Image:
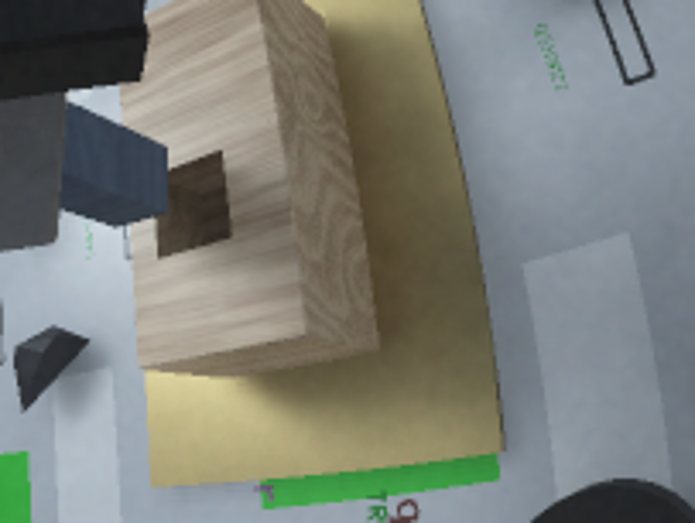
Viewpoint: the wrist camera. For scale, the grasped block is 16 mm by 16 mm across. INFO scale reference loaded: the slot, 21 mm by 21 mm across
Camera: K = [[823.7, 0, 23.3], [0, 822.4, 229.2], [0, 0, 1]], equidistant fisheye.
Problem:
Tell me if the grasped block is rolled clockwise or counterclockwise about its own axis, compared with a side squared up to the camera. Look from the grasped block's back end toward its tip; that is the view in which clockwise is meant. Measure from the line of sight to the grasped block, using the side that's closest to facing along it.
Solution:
counterclockwise
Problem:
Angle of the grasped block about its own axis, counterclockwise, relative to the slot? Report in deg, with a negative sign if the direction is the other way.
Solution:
-3
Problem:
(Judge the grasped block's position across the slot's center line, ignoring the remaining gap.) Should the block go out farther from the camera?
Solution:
No
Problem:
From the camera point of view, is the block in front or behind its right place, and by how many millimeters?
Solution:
Behind, 8 mm
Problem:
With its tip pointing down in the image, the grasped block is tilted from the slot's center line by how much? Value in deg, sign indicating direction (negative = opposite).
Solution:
2
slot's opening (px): (190, 205)
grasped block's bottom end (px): (142, 188)
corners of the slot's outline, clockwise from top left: (151, 175), (222, 149), (232, 237), (158, 259)
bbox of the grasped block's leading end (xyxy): [116, 146, 169, 228]
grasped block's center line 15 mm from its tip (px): (95, 169)
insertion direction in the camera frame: [0.74, 0.19, 0.64]
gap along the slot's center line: 9 mm
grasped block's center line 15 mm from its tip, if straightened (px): (97, 172)
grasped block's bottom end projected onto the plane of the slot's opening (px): (166, 196)
